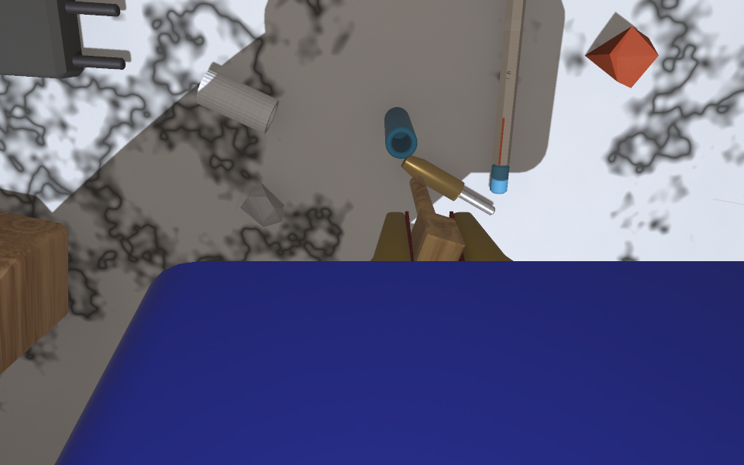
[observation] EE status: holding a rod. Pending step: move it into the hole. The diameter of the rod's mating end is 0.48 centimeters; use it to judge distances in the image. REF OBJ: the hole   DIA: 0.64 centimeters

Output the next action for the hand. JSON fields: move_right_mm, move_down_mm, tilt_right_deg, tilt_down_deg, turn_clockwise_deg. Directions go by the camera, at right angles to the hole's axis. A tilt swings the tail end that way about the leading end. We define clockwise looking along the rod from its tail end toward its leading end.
{"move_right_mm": -4.7, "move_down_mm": -10.4, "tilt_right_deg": -2, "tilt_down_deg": -3, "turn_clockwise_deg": 0}
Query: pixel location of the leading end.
(417, 182)
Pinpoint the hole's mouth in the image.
(401, 143)
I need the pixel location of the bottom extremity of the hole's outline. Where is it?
(401, 152)
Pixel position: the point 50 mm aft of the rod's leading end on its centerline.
(437, 252)
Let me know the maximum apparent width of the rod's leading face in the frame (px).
15 px
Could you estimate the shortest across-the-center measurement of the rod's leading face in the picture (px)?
14 px
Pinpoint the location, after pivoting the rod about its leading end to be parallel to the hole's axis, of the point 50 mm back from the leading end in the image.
(431, 242)
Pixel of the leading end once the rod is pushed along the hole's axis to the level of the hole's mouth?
(415, 174)
